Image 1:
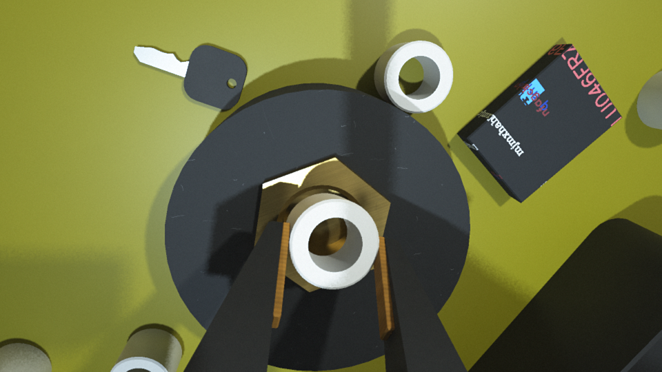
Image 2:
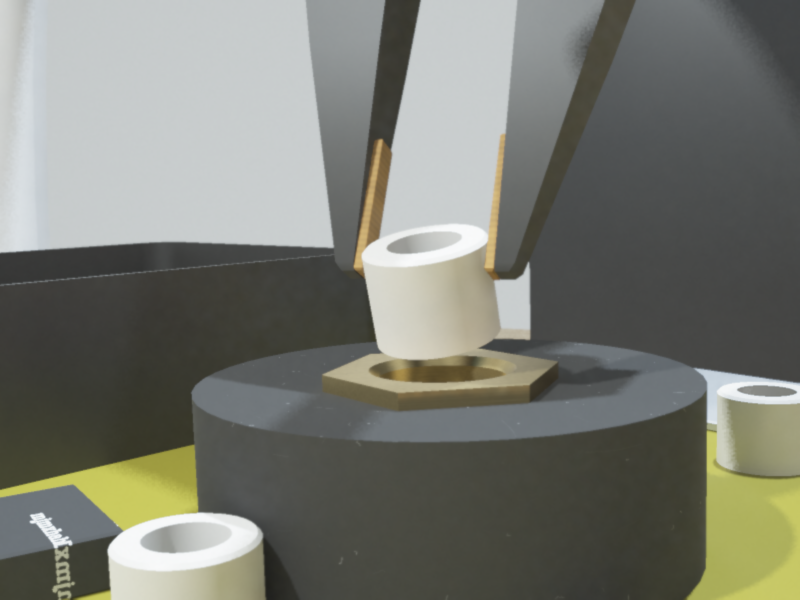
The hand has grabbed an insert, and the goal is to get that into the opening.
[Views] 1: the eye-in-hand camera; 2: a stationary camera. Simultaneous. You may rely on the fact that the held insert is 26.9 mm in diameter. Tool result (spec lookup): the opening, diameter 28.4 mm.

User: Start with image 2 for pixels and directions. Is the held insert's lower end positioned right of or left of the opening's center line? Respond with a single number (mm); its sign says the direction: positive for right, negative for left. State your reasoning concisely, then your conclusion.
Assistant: Leading end at (439, 334), opening at (442, 368)
Gap along the axis ≈ 7.7 mm
Pushed straight in, it lands at (439, 369)
Its miss has a component of 2.3 px left
Scale that way ≈ 4.59 px/mm
Offset = 2.3 / 4.59 = 0.5 mm
Final answer: -0.5
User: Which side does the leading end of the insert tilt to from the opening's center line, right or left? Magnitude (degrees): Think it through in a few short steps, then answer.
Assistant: Leading end at (439, 334)
20 mm back along its center line: (424, 246)
If it were straight, that would be at (436, 242)
The difference has a component of 11.8 px left
At about 4.72 px/mm, that's 11.8 / 4.72 = 2.5 mm
Its rear end leans asin(2.5 / 20) = 7° that way, so its leading end points right
Final answer: Right, 7°
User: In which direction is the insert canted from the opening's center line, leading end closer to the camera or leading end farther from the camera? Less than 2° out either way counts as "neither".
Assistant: Farther
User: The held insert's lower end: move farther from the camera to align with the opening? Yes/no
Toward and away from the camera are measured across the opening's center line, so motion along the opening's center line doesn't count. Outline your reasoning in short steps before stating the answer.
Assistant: Image 2: leading end at (439, 334), opening at (442, 368)
Image 1: leading end at (324, 232), opening at (321, 228)
Let g be the gap along the axis, d the offset away from image 2's camera, and s the offset to the right in image 2
s ≈ -0.5 mm
In image 2 it looks 7.2 mm out along the axis: 0.98 g + 0.18 d = 7.2
In image 1 it looks 1.6 mm out along the axis: 0.39 g + 0.92 d = 1.6
Solving: g = 7.6 mm, d = -1.5 mm
Final answer: Yes
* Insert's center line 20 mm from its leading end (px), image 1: (335, 244)
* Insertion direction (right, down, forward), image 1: [-0.09, -0.29, 0.95]
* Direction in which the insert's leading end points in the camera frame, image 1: [-0.18, -0.06, 0.98]
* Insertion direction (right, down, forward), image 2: [0.03, 0.99, 0.12]
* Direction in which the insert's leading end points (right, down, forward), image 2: [0.16, 0.94, 0.31]
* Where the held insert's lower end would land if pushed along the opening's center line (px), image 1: (322, 224)
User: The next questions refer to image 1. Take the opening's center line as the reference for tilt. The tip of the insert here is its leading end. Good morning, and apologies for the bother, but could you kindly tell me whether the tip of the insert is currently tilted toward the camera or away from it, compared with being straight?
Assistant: Away
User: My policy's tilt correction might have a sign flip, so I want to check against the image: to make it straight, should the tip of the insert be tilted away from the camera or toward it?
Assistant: The tip should be tilted toward the camera.
